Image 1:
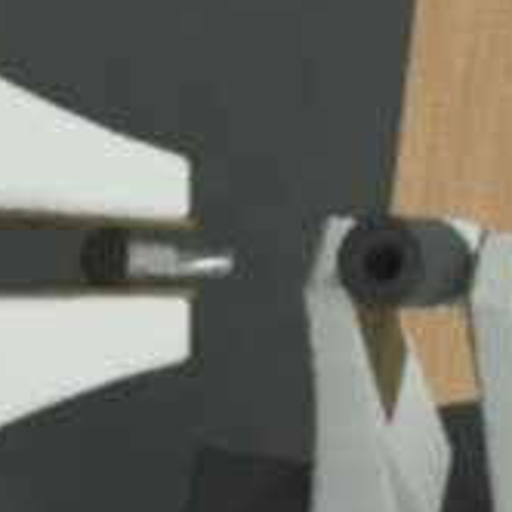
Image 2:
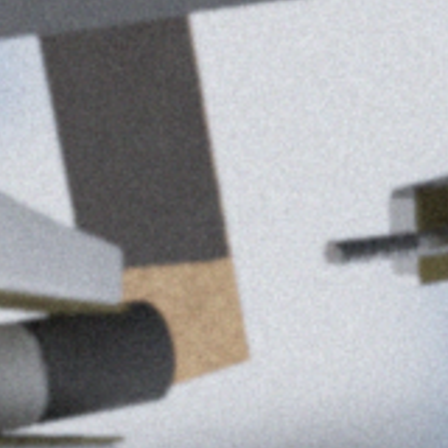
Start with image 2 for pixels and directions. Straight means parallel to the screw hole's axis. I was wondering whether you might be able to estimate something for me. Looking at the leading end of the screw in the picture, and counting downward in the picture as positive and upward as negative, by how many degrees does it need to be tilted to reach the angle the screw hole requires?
+1.8°
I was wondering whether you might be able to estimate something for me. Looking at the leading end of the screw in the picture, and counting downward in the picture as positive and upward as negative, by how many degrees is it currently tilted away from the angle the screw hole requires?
-1.8°
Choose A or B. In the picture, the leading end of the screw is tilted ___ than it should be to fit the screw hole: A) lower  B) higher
B
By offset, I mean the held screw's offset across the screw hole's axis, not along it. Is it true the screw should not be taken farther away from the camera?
No
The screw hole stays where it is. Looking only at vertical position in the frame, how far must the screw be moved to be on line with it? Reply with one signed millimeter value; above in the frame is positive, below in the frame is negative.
-6.8 mm
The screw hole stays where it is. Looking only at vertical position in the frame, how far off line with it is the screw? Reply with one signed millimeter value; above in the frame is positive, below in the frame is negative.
+6.8 mm
